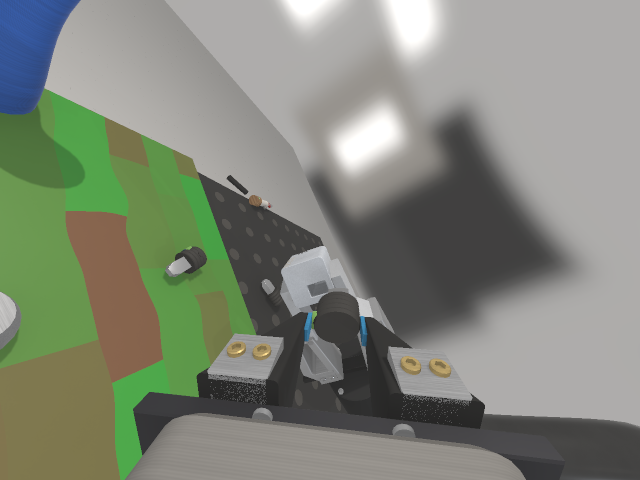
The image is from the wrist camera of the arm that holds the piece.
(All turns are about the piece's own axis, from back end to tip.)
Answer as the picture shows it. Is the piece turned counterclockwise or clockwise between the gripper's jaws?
counterclockwise

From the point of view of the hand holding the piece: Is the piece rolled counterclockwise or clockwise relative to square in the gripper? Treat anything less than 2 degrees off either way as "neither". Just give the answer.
counterclockwise
